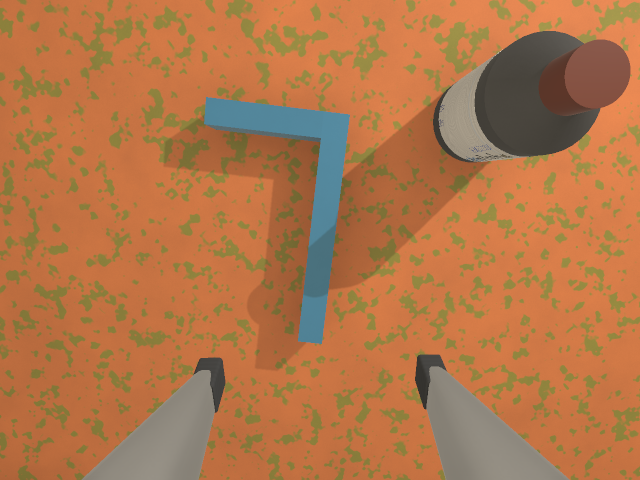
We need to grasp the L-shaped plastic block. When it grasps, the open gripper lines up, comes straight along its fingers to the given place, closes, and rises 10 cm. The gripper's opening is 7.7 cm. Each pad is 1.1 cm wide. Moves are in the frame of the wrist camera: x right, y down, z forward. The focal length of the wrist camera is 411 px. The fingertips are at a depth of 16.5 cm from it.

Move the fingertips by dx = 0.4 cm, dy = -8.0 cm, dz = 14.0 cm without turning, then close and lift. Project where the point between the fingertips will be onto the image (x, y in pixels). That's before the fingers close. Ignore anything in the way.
(325, 202)

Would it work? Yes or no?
Yes

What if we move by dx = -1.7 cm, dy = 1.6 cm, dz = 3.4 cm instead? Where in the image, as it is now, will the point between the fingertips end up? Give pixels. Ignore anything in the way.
(285, 379)

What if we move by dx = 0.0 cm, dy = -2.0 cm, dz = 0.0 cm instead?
(320, 319)

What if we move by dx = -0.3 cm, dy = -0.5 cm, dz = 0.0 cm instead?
(311, 356)

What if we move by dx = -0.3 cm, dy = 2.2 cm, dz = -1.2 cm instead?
(311, 438)
